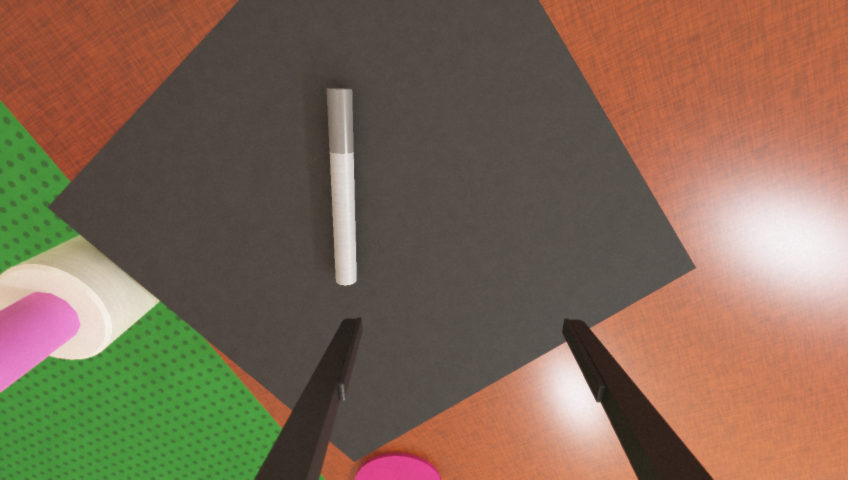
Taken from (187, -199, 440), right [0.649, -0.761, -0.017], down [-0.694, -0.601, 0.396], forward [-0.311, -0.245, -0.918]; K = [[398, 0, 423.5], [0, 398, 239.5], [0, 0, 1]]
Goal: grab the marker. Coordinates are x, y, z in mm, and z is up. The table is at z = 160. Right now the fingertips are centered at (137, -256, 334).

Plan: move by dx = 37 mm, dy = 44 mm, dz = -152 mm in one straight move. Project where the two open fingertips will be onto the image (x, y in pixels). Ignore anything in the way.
(380, 100) and (485, 100)

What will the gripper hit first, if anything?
Nothing

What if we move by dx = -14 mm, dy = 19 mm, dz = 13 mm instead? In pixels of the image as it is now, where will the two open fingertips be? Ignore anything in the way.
(271, 346) and (493, 347)

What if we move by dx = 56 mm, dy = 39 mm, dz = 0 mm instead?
(371, 100) and (626, 99)

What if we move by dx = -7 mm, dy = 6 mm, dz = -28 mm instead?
(349, 284) and (515, 284)

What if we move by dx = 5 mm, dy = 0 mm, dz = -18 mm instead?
(378, 285) and (558, 286)
